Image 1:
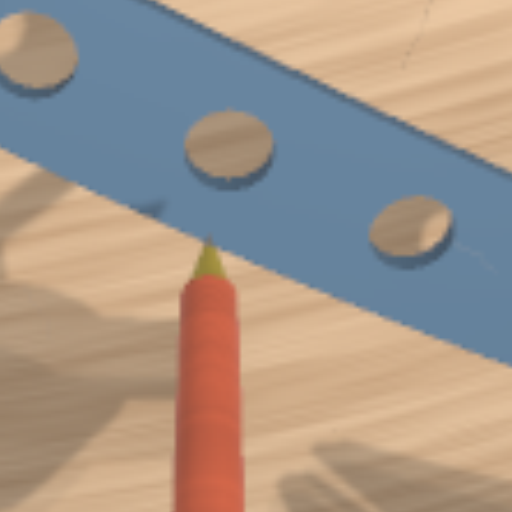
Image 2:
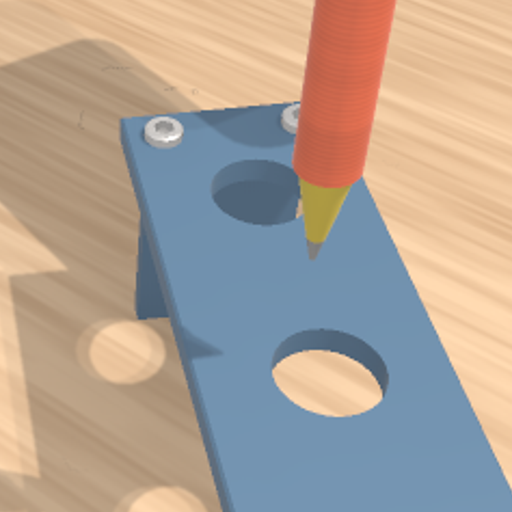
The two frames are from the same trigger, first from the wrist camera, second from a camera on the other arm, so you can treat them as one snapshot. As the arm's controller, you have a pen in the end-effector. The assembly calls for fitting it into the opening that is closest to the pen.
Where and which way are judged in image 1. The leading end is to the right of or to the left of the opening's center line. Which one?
left
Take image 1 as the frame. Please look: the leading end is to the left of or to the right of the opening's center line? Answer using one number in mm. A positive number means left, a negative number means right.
3.1
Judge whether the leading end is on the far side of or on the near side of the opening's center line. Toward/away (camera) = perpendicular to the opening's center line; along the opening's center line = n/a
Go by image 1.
far side
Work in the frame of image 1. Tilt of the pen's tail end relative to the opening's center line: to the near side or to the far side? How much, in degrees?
far side, 1°
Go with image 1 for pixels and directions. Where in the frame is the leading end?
[209, 237]
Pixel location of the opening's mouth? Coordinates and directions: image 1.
[229, 151]
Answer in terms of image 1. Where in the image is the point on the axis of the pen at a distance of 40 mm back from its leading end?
[208, 440]
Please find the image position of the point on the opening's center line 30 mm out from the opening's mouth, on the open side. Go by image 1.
[233, 262]
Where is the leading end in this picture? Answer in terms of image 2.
[312, 258]
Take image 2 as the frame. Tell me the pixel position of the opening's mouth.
[329, 371]
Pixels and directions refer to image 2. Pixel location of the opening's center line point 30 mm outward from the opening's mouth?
[370, 187]
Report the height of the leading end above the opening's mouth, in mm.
18.9 mm
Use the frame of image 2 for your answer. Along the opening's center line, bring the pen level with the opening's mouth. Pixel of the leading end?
[291, 367]
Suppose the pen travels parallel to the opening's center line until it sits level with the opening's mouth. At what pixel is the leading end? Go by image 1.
[209, 170]
